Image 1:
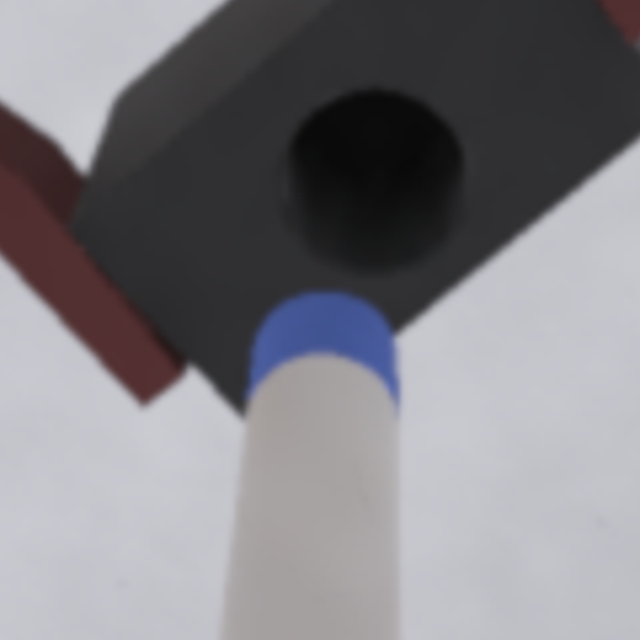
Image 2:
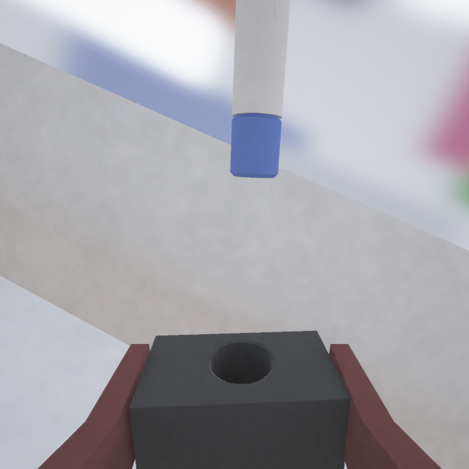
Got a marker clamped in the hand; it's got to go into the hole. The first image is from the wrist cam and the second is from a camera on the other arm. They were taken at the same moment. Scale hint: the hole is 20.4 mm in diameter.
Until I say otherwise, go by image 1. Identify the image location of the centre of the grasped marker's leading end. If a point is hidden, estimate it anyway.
x=326, y=355
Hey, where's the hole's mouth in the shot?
x=374, y=182
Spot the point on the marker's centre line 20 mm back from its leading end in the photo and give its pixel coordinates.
x=320, y=451
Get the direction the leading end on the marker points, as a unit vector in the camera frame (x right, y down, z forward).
[0.02, -0.43, 0.90]
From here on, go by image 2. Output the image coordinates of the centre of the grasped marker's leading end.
x=253, y=176
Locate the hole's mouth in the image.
x=241, y=359
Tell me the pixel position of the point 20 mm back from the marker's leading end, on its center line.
x=258, y=95
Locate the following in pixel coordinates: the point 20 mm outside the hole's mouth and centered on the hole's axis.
x=241, y=304
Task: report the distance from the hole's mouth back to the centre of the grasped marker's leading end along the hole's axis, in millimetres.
58.9
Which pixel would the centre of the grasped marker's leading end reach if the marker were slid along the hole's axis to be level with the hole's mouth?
x=252, y=366
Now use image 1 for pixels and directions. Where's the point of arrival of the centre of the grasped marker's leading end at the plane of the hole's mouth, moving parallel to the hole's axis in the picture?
x=330, y=177
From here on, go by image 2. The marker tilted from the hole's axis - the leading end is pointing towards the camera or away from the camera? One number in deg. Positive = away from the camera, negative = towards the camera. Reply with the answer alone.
-2
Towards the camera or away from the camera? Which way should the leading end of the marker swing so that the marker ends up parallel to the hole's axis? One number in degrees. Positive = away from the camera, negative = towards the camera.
2
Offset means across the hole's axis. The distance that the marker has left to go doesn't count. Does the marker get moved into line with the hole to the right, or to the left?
left
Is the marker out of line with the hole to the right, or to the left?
right
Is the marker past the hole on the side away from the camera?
No
